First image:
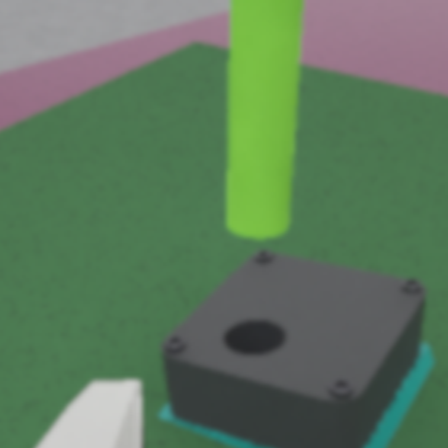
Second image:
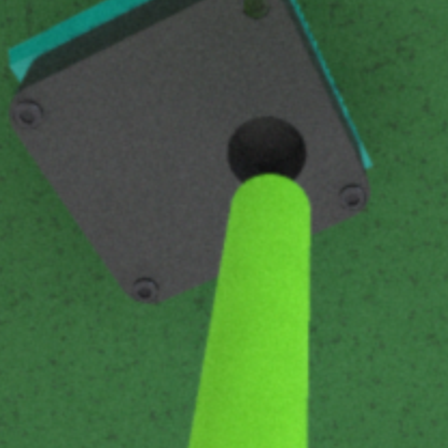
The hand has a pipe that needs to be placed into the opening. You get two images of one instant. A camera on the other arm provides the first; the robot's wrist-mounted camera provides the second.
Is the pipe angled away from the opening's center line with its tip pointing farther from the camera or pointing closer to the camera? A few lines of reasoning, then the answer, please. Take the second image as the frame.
Tip at (270, 211)
50 mm back along its center line: (258, 334)
If it were straight, that would be at (280, 343)
The difference has a component of 9.7 px closer to the camera
At about 4.86 px/mm, that's 9.7 / 4.86 = 2.0 mm
Its back end leans asin(2.0 / 50) = 2° that way, so its tip points farther from the camera
Answer: Farther

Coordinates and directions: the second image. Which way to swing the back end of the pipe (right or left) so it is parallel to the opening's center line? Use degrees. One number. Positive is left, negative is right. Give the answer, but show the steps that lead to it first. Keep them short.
Tip at (270, 211)
50 mm back along its center line: (258, 334)
If it were straight, that would be at (280, 343)
The difference has a component of 20.9 px left
At about 5.86 px/mm, that's 20.9 / 5.86 = 3.6 mm
Its back end leans asin(3.6 / 50) = 4° that way, so its tip points right
Answer: -4

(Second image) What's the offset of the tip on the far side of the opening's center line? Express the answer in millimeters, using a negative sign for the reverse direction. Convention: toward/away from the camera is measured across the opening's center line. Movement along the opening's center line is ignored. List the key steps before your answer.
The second image: tip at (270, 211), opening at (266, 154)
The first image: tip at (257, 224), opening at (254, 337)
Let g be the gap along the axis, d the offset away from the second image's camera, and s the offset to the right in the second image
s ≈ -0.2 mm
In the second image it looks 12.1 mm out along the axis: 0.4 g + 0.92 d = 12.1
In the first image it looks 30.8 mm out along the axis: 0.83 g + 0.44 d - 0.35 s = 30.8
Solving: g = 39.1 mm, d = -3.8 mm
Answer: -3.8
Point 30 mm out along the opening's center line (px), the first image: (250, 249)
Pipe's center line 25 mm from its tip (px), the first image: (261, 132)
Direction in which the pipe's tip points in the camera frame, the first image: [-0.01, 0.79, 0.62]
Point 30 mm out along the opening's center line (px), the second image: (271, 208)
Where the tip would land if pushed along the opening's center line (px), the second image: (265, 139)
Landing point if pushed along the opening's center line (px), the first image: (263, 341)
